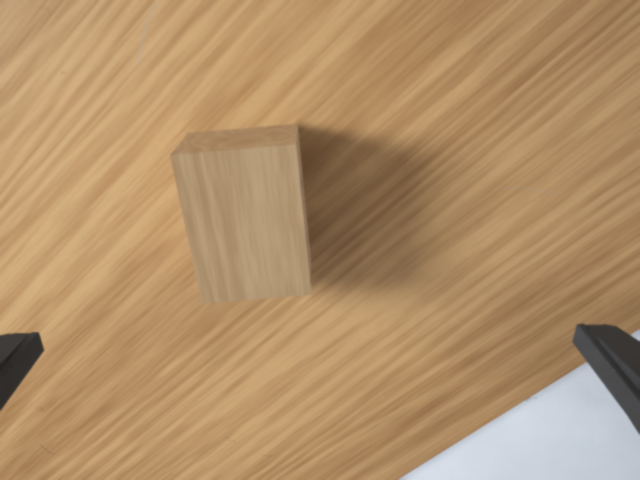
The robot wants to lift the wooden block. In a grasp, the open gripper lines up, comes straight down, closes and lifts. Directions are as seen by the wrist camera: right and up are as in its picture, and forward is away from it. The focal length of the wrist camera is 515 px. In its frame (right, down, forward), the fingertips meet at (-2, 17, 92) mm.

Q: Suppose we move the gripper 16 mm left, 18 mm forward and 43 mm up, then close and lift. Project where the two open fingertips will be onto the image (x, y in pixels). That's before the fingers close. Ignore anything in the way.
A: (12, 122) and (457, 119)

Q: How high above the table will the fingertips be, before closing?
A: 7 mm

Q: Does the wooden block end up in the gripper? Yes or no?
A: No
